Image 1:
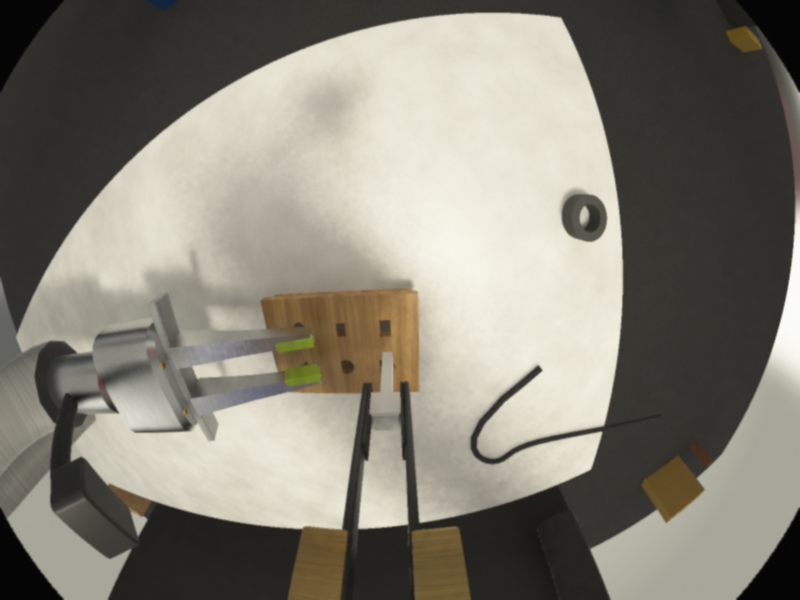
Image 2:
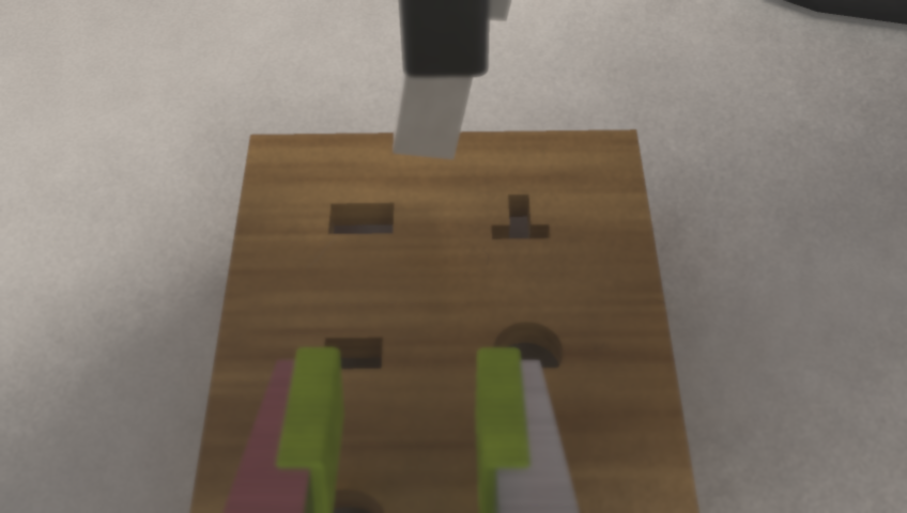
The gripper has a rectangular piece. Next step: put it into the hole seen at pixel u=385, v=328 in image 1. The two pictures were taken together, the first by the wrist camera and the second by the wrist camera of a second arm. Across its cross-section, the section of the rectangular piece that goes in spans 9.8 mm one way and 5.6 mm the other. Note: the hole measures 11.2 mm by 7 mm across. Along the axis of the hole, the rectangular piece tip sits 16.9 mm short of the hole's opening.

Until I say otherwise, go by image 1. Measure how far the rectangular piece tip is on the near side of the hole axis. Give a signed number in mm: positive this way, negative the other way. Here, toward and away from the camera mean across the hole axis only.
-11.2

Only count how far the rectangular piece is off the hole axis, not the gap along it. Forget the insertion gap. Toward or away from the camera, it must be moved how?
Toward the camera

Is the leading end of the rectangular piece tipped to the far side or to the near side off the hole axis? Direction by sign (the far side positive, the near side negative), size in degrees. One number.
-10

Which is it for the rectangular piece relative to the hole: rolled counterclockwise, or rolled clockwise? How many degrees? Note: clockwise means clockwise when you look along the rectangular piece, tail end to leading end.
0°

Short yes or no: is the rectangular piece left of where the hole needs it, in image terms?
No

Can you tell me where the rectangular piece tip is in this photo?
(388, 358)

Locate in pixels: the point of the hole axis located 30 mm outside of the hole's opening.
(383, 353)

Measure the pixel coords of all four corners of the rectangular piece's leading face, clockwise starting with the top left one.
(382, 352), (392, 351), (393, 364), (383, 364)

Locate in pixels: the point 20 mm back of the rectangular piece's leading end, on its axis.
(387, 383)

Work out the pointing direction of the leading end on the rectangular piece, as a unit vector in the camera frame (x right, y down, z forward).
[-0.01, -0.49, 0.87]

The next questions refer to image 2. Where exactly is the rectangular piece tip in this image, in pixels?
(423, 143)

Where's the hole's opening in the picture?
(361, 218)

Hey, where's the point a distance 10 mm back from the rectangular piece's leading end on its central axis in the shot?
(432, 99)

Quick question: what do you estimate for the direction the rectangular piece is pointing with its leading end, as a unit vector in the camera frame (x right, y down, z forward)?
[-0.16, 0.59, 0.79]

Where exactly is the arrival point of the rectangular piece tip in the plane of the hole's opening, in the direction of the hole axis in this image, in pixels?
(426, 210)

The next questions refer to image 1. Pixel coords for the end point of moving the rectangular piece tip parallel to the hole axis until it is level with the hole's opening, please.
(388, 344)
